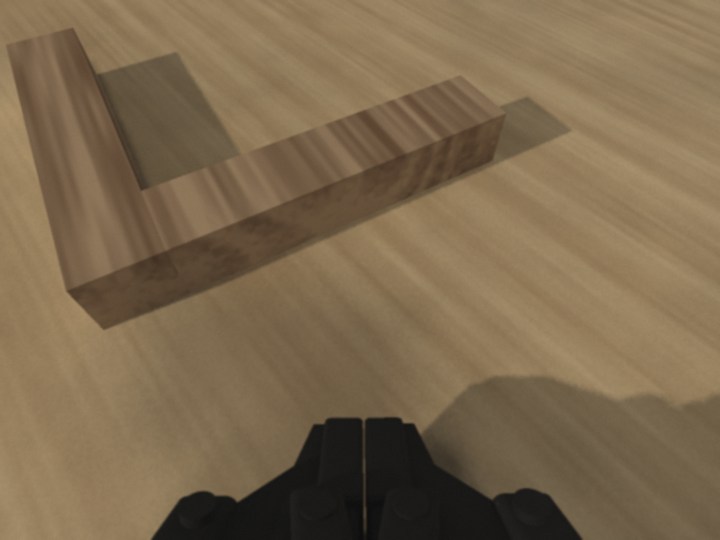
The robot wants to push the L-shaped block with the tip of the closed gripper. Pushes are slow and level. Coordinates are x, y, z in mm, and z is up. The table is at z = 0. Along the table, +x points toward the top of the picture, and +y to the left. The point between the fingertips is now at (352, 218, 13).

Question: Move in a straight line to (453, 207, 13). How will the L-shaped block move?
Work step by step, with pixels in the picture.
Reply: The push goes from (364, 467) to (398, 109).
In the picture, it goes mostly up.
The center of mass is at (199, 162). Projected to the push's height, it's at (195, 150).
The push's line passes right of the center of mass.
Pushing up, right of the center of mass, turns it counterclockwise.
Answer: It slides, and turns counterclockwise by about 20° (seen from above).

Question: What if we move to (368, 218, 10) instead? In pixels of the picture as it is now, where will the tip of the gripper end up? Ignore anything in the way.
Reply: (363, 384)

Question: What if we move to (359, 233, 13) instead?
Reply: (279, 428)

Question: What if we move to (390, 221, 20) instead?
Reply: (350, 267)
